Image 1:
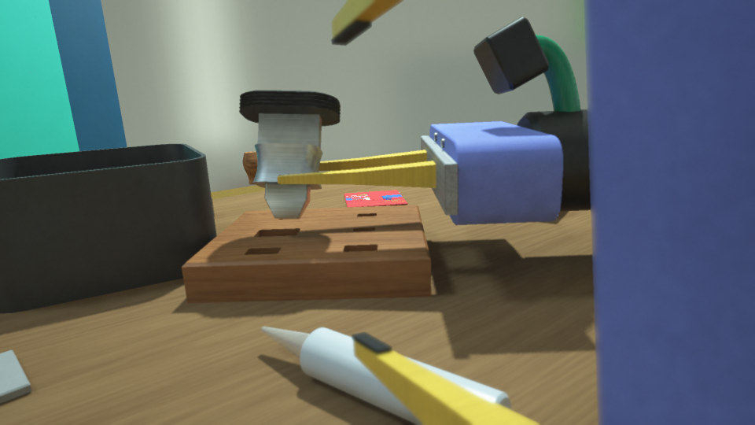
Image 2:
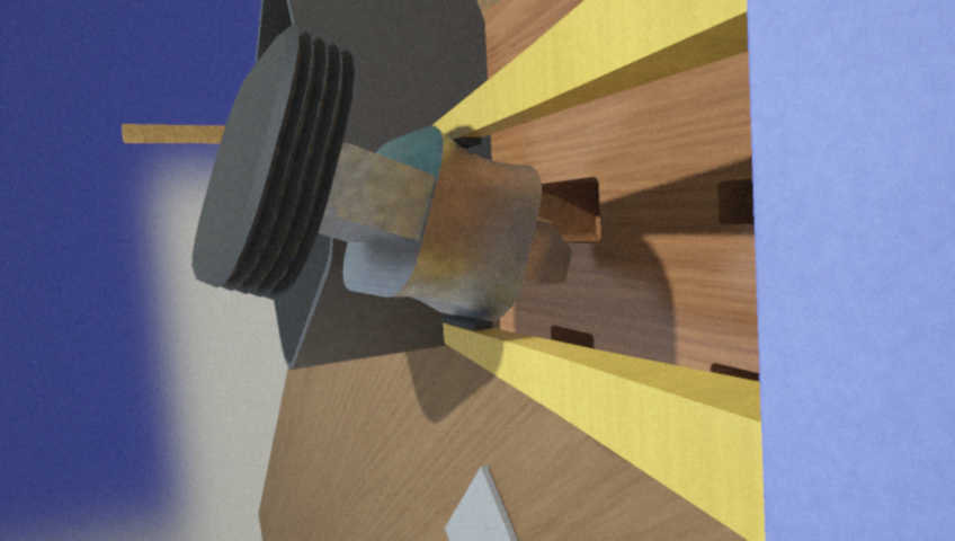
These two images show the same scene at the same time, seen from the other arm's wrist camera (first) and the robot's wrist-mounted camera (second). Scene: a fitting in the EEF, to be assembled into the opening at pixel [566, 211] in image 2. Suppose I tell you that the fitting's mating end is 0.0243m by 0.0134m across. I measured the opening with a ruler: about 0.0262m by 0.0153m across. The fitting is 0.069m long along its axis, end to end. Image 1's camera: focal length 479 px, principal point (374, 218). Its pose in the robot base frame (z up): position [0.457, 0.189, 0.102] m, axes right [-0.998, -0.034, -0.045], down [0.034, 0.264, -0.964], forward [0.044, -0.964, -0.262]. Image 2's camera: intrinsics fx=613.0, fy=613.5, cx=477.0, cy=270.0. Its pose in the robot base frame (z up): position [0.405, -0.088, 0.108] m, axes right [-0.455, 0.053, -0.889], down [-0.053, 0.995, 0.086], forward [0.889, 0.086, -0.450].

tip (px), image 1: (287, 218)
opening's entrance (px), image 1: (277, 232)
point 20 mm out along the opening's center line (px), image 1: (274, 200)
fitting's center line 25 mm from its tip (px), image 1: (288, 175)
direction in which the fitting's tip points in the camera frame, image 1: [-0.03, 1.00, -0.07]
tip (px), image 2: (550, 265)
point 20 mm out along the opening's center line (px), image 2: (494, 215)
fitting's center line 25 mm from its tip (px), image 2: (455, 234)
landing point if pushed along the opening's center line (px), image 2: (591, 261)
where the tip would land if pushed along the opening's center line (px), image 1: (288, 237)
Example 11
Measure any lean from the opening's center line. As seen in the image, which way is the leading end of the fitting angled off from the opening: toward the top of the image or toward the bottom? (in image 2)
bottom
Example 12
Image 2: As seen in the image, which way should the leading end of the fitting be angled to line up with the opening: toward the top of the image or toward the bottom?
top
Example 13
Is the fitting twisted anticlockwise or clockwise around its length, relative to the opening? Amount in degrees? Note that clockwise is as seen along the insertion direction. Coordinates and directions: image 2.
anticlockwise, 1 deg
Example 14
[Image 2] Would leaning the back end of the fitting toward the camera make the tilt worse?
Yes
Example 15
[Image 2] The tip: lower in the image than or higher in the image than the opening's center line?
lower
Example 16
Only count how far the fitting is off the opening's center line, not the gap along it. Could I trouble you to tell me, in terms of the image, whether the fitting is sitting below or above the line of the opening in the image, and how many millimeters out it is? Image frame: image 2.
Below, 12.2 mm
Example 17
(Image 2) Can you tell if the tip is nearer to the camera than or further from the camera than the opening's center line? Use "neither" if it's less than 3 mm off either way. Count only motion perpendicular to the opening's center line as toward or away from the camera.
nearer
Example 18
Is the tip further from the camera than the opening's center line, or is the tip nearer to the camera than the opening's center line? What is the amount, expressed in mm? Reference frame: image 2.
nearer, 8.8 mm
